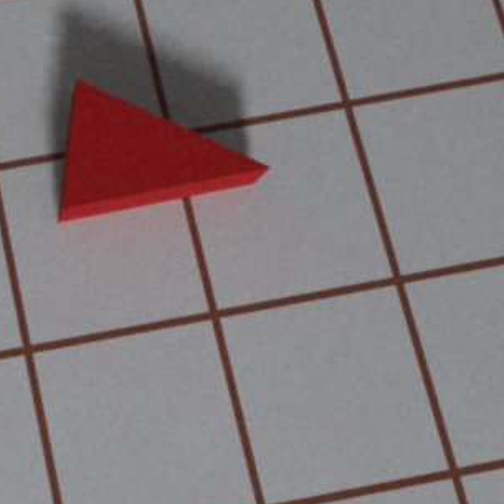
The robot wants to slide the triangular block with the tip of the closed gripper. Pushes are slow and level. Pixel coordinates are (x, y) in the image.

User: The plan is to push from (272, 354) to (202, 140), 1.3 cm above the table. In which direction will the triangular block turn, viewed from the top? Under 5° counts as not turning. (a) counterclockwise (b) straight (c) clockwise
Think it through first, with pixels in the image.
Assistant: In the image, it goes mostly up.
The center of mass is at (131, 160). Projected to the push's height, it's at (134, 155).
The push's line passes right of the center of mass.
Pushing up, right of the center of mass, turns it counterclockwise.
Answer: a
